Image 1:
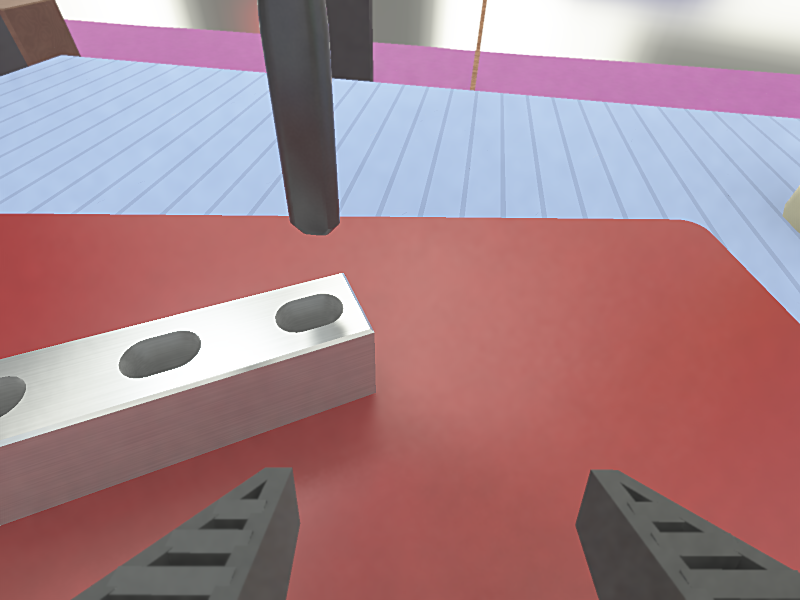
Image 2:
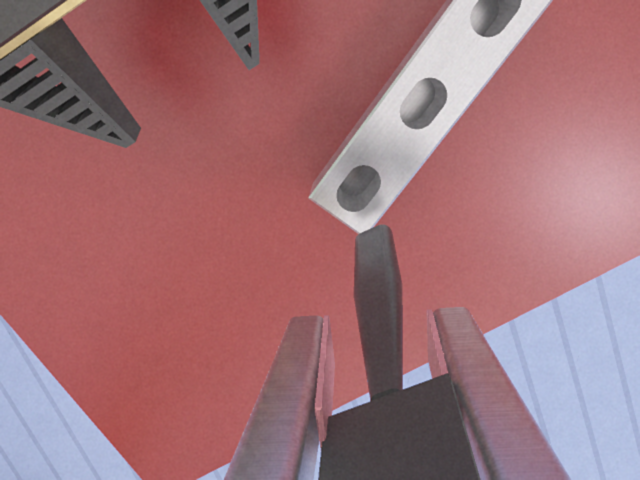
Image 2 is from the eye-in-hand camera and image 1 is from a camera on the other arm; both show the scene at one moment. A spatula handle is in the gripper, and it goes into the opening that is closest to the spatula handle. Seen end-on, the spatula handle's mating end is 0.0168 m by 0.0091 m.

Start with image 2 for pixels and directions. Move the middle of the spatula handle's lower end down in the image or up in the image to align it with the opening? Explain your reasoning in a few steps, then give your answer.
Leading end at (373, 235), opening at (358, 188)
Gap along the axis ≈ 23.1 mm
Pushed straight in, it lands at (371, 220)
Its miss has a component of 31.8 px down in the image
Scale that way ≈ 2.05 px/mm
Offset = 31.8 / 2.05 = 15.5 mm
Answer: Up
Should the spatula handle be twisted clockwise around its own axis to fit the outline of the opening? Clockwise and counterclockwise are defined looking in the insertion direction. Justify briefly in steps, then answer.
Across its leading end, its midline runs from (362, 239) to (383, 230)
Matched to the opening, that would run from (366, 243) to (380, 226)
So it's rolled about 28° clockwise
Answer: No
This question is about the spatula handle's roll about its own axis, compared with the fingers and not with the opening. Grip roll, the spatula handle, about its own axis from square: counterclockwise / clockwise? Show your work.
Across its leading end, its midline runs from (362, 239) to (383, 230)
Square in the fingers, that would run from (361, 236) to (384, 234)
So it's rolled about 20° counterclockwise
Answer: Counterclockwise
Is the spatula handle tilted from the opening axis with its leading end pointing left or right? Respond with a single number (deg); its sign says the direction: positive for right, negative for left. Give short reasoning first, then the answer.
Leading end at (373, 235)
50 mm back along its center line: (377, 280)
If it were straight, that would be at (379, 278)
The difference has a component of 2.6 px left
At about 2.9 px/mm, that's 2.6 / 2.9 = 0.9 mm
Its tail end leans asin(0.9 / 50) = 1° that way, so its leading end points right
Answer: 1
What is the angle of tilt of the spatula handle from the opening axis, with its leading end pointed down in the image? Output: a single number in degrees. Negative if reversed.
-1
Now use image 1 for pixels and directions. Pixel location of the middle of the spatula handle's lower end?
(315, 230)
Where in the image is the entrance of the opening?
(309, 312)
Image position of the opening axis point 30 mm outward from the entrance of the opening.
(297, 243)
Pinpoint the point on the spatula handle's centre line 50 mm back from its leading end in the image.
(298, 68)
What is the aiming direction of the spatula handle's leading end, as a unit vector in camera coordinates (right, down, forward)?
[-0.05, 0.72, 0.69]
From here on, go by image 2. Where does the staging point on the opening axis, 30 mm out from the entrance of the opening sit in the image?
(359, 204)
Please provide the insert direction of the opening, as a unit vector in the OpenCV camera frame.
[0.05, -0.30, 0.95]
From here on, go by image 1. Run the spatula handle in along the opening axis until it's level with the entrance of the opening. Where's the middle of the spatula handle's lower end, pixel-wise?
(322, 281)
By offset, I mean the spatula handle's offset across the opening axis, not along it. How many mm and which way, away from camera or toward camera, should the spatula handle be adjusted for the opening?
15.5 mm toward the camera.
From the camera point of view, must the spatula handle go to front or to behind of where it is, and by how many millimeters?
To front, 15.5 mm
